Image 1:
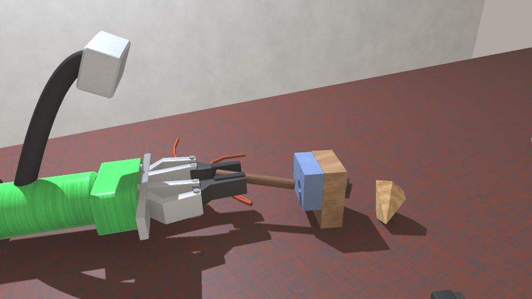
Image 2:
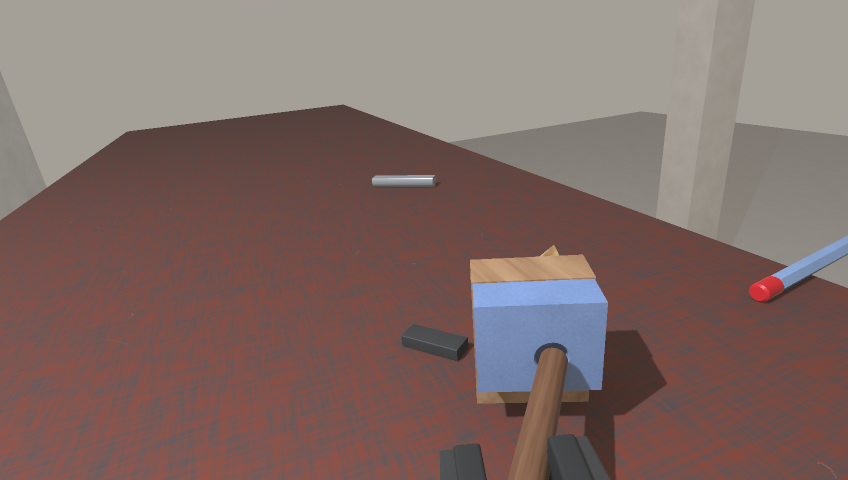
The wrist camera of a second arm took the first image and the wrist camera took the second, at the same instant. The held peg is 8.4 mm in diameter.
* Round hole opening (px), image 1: (299, 186)
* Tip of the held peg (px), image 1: (294, 184)
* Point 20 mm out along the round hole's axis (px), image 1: (275, 188)
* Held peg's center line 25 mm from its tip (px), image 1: (264, 180)
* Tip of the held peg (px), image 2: (553, 359)
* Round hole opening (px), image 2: (551, 357)
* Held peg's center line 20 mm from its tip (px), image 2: (545, 399)
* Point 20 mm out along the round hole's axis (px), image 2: (564, 401)
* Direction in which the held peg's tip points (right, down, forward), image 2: [0.36, -0.33, 0.88]
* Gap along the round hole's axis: 3.7 mm
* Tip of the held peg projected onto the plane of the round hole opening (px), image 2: (551, 352)
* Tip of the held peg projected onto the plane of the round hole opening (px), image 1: (299, 184)
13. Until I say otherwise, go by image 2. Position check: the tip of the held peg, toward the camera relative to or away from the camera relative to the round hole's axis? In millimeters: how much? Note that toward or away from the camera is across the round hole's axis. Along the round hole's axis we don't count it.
Toward, 2.0 mm
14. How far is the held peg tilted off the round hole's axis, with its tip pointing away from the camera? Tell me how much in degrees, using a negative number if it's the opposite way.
8
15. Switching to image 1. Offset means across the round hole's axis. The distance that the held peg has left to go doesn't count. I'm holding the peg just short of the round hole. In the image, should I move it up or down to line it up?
down
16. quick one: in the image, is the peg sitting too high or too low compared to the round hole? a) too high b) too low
a
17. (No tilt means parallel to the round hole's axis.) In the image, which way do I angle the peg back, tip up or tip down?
Tip up
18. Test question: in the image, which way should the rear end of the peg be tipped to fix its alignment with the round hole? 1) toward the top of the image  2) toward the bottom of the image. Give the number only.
2
